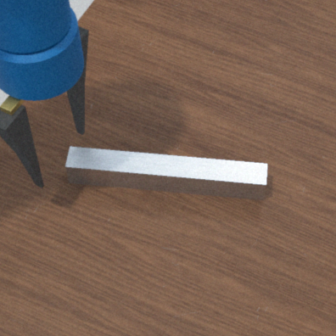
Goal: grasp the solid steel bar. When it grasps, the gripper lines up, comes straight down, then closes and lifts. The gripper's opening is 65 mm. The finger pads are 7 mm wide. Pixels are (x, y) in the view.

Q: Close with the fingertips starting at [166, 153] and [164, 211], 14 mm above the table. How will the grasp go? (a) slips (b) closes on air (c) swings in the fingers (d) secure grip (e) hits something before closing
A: d
